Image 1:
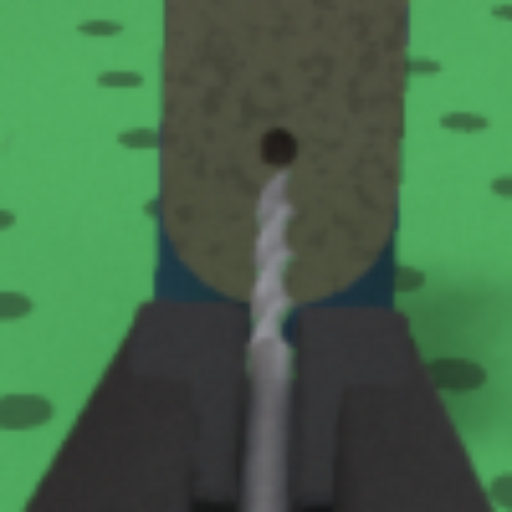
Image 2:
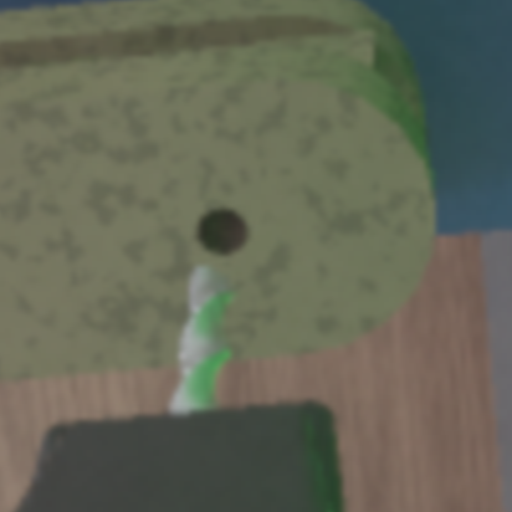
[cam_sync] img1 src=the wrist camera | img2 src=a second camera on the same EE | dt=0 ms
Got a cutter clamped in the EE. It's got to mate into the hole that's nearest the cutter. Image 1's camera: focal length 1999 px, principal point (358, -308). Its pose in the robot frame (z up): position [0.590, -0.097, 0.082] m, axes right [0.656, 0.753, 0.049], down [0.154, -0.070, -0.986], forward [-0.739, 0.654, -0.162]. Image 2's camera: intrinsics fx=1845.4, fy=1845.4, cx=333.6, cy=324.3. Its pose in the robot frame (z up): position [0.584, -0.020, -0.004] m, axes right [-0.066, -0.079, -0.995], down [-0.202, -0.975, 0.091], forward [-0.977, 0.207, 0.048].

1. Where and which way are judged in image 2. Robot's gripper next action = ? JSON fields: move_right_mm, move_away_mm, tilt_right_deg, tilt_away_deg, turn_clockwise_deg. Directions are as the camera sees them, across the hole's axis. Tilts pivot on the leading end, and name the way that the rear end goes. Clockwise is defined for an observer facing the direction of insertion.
{"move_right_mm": 0.1, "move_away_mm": 0.1, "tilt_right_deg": 0, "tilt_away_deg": 0, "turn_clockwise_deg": 0}
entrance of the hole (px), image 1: (278, 148)
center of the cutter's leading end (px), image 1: (277, 184)
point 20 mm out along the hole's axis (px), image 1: (273, 241)
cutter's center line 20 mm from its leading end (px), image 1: (273, 287)
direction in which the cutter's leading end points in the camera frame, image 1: [-0.02, -0.16, 0.99]
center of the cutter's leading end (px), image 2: (215, 281)
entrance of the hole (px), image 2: (222, 231)
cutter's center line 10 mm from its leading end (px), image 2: (206, 351)
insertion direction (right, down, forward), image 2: [0.00, -0.47, 0.88]
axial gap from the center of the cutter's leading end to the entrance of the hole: 8.3 mm
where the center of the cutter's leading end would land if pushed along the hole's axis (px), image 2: (221, 230)
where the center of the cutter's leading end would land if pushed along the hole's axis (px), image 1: (279, 147)
